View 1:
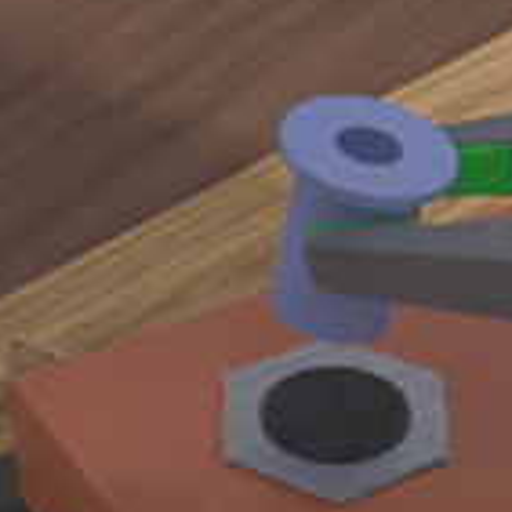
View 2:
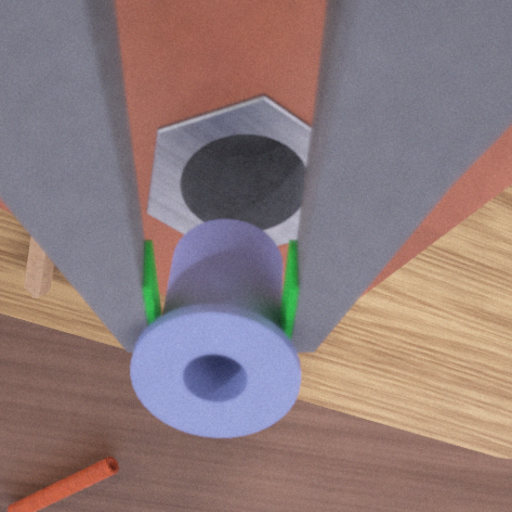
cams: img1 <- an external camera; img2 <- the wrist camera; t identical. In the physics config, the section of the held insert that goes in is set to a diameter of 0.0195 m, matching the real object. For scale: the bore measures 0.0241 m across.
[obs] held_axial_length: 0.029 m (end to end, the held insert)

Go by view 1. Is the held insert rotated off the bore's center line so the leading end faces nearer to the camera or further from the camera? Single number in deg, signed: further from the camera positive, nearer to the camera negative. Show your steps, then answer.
Leading end at (331, 305)
20 mm back along its center line: (357, 197)
If it were straight, that would be at (334, 196)
The difference has a component of 1.5 px further from the camera
At about 3.89 px/mm, that's 1.5 / 3.89 = 0.4 mm
Its tail end leans asin(0.4 / 20) = 1° that way, so its leading end points nearer to the camera
=> -1
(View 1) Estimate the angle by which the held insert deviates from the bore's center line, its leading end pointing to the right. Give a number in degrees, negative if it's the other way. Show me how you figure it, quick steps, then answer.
Leading end at (331, 305)
20 mm back along its center line: (357, 197)
If it were straight, that would be at (334, 196)
The difference has a component of 22.6 px to the right
At about 6.8 px/mm, that's 22.6 / 6.8 = 3.3 mm
Its tail end leans asin(3.3 / 20) = 9° that way, so its leading end points to the left
=> -9
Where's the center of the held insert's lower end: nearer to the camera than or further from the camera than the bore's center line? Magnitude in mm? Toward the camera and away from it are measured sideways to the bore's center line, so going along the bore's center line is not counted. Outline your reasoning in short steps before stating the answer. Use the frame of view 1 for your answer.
View 1: leading end at (331, 305), bore at (335, 414)
View 2: leading end at (227, 265), bore at (244, 185)
Let g be the gap along the axis, d the offset away from view 1's camera, and s the offset to the right in view 1
s ≈ -1.1 mm
In view 1 it looks 16.6 mm out along the axis: 0.76 g + 0.64 d = 16.6
In view 2 it looks -3.3 mm across the axis (right is positive): -0.96 d - 0.29 s = -3.3
Solving: g = 18.7 mm, d = 3.8 mm
=> further, 3.8 mm
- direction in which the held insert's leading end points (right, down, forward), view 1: [-0.20, 0.75, 0.63]
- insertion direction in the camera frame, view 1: [-0.04, 0.76, 0.65]
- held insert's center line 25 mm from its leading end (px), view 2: (217, 360)
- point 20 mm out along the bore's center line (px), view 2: (246, 262)
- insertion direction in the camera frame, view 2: [0.00, -0.75, 0.66]
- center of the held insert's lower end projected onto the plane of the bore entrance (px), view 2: (227, 194)
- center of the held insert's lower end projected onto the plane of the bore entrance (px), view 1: (328, 398)
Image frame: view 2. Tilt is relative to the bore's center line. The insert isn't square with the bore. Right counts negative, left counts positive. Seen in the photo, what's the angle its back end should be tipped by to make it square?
-4°
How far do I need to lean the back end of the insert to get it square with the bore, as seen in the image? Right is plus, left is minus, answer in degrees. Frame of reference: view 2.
4°
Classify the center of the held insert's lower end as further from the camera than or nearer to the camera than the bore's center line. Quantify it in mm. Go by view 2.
further, 2.2 mm
